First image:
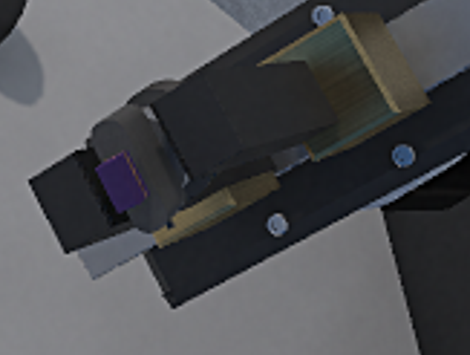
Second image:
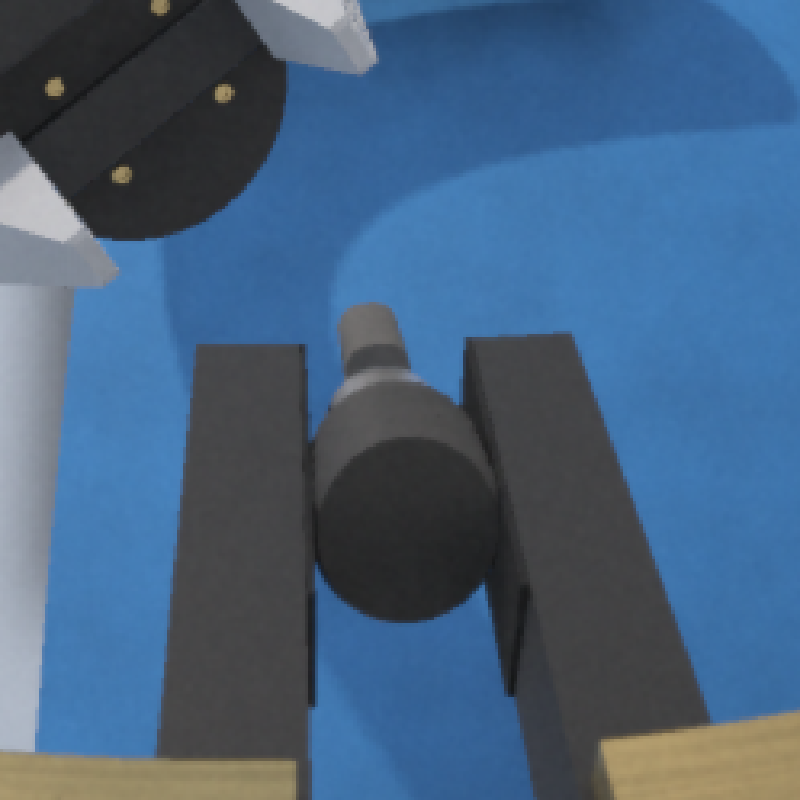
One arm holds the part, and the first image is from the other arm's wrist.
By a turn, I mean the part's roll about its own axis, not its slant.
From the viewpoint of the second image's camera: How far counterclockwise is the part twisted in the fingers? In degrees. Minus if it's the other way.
5.8
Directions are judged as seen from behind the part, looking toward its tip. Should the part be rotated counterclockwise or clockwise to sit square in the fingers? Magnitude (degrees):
clockwise, 5.8 degrees
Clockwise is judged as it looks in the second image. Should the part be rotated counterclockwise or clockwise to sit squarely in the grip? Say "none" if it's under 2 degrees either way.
clockwise
